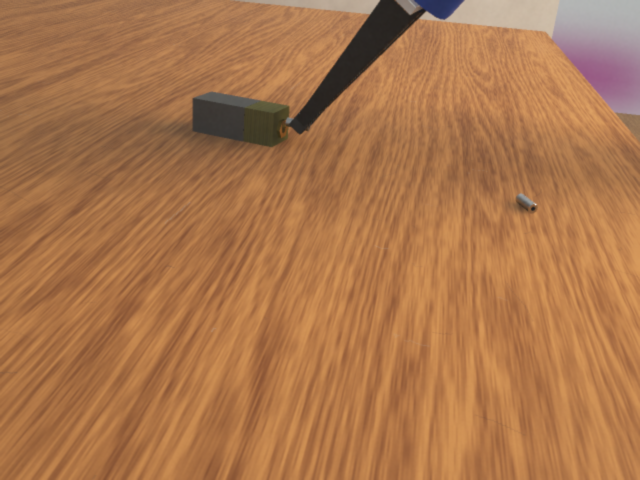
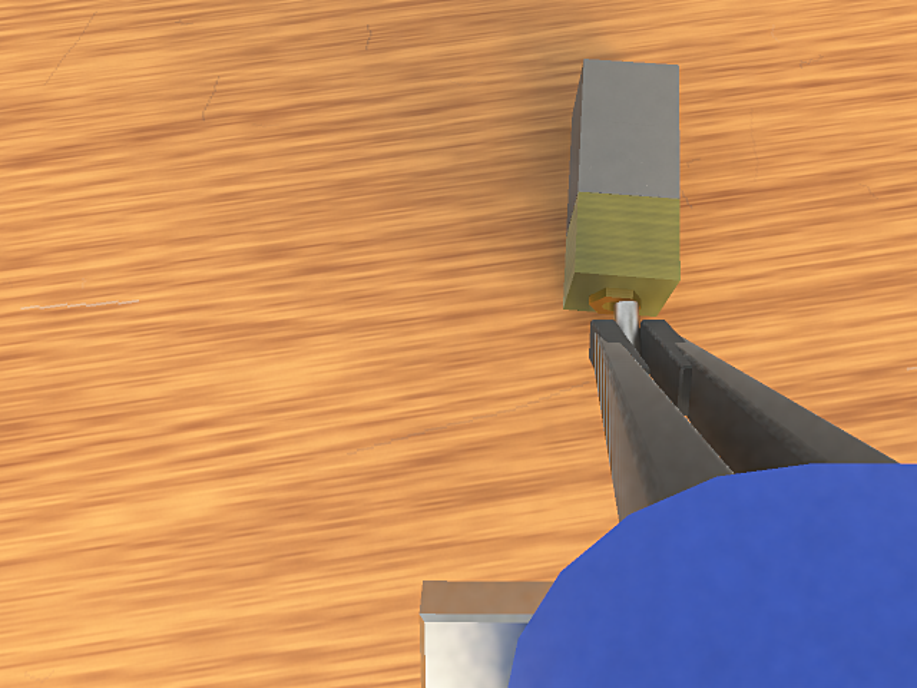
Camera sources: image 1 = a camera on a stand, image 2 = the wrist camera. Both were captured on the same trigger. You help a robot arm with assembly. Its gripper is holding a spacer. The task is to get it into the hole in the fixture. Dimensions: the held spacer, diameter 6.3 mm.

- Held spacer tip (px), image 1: (287, 121)
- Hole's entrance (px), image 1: (283, 128)
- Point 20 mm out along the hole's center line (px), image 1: (309, 133)
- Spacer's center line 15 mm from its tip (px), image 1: (306, 126)
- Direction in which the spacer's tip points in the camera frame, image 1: [-0.94, -0.25, 0.22]
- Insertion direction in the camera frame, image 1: [-0.92, -0.23, 0.33]
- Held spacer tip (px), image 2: (626, 304)
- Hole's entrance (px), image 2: (615, 306)
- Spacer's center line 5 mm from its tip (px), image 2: (627, 323)
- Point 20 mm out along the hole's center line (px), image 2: (613, 378)
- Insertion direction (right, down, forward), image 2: [0.09, -0.94, 0.33]
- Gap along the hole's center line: 1 mm
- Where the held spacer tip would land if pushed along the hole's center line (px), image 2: (626, 299)
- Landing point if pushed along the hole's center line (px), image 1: (285, 121)

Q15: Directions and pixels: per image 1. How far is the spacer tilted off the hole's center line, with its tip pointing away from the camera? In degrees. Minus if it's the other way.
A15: -6

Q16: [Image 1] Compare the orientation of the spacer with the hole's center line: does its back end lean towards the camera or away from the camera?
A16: Away

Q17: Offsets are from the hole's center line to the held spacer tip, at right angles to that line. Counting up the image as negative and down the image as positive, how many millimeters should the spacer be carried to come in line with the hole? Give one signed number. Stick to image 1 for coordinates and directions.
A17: +5 mm

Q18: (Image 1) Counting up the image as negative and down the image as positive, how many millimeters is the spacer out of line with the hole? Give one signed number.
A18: -5 mm
